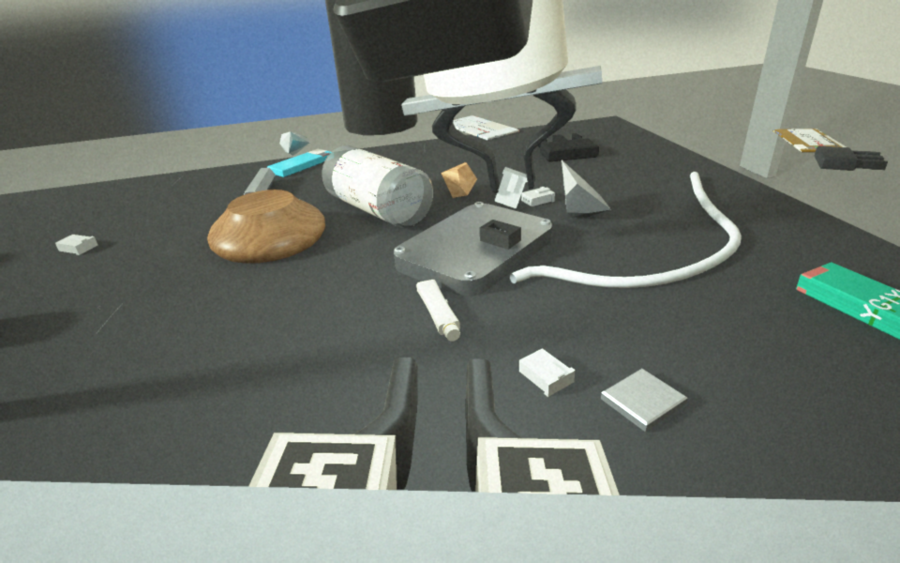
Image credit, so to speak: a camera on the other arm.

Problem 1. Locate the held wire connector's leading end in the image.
[505, 203]
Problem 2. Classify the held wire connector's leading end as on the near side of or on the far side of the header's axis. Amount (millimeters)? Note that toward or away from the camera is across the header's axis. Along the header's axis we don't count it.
far side, 8.1 mm
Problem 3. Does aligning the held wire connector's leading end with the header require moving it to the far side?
no
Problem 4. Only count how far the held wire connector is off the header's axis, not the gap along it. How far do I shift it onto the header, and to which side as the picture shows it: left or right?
3.0 mm to the left
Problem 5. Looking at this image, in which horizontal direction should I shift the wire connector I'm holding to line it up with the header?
To the left.
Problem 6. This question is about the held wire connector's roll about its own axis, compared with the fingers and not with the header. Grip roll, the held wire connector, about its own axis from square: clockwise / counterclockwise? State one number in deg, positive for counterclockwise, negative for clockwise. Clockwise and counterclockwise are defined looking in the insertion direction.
-2
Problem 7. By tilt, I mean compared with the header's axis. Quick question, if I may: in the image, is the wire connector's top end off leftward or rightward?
It is off 18° rightward.
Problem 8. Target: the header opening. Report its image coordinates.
[500, 227]
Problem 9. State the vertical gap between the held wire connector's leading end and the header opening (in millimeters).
10.2 mm
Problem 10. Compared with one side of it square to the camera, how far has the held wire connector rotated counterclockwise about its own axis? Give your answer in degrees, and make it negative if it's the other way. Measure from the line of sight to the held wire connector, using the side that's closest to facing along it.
-2
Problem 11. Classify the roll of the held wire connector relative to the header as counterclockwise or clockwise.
counterclockwise
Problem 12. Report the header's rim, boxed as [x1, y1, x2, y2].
[487, 222, 512, 232]
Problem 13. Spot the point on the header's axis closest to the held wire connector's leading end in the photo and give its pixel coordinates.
[500, 209]
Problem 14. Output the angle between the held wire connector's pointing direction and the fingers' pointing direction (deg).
27 deg
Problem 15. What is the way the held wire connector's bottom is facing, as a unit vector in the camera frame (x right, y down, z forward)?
[-0.26, 0.82, 0.50]
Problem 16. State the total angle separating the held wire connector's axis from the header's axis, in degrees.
18 deg
